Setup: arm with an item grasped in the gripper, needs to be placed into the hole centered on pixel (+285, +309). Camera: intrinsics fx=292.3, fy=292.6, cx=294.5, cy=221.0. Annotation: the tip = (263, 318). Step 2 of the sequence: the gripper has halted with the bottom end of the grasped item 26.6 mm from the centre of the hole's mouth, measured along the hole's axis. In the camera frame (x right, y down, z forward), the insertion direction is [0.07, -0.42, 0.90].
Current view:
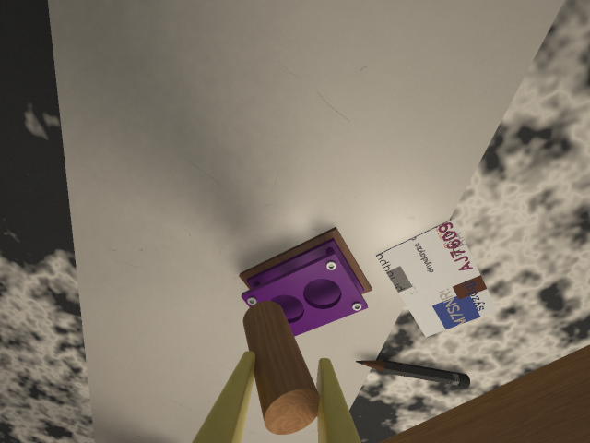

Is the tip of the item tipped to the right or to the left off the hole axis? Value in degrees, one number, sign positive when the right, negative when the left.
-20
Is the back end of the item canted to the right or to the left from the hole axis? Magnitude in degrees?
20° right
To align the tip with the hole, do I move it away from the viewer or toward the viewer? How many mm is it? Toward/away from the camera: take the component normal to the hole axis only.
15 mm away
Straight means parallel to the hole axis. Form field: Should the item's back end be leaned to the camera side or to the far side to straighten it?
The back end should be leaned 8° to the far side.
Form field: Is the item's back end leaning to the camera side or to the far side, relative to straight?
The back end leans 8° to the camera side.
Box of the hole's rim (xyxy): [267, 295, 303, 323]
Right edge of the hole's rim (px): (303, 312)
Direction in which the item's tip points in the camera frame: [-0.30, -0.34, 0.89]
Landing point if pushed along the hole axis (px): (270, 288)
